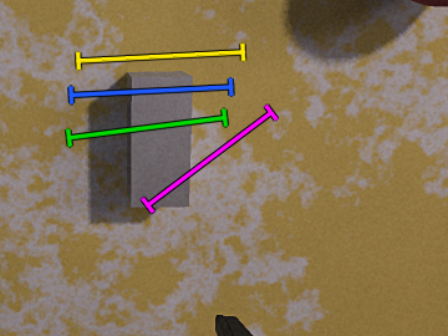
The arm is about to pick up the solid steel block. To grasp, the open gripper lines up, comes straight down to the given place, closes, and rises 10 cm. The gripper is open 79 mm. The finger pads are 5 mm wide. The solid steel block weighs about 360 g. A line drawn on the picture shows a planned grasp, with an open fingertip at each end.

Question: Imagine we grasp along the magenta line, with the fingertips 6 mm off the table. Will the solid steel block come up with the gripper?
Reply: No.
